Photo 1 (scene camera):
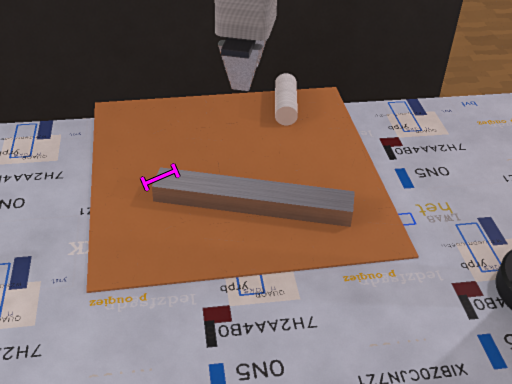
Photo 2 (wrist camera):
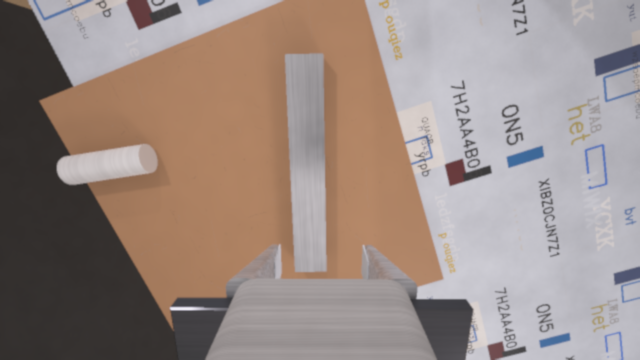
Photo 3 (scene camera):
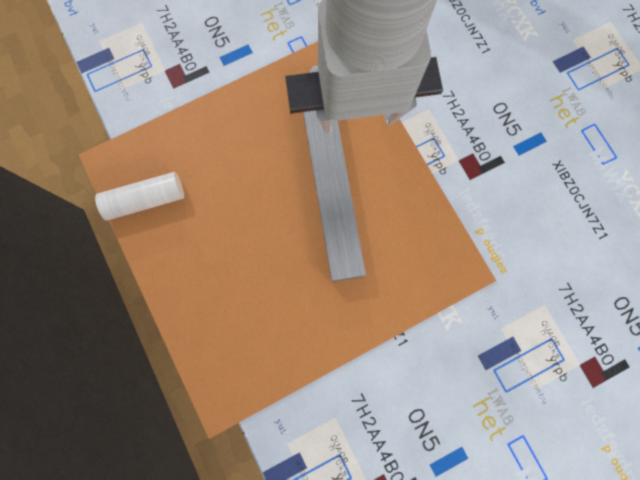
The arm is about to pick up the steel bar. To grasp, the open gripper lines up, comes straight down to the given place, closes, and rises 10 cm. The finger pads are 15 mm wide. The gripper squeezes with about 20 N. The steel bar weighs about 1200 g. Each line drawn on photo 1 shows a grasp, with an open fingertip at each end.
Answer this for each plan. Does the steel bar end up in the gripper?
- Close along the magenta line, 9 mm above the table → No
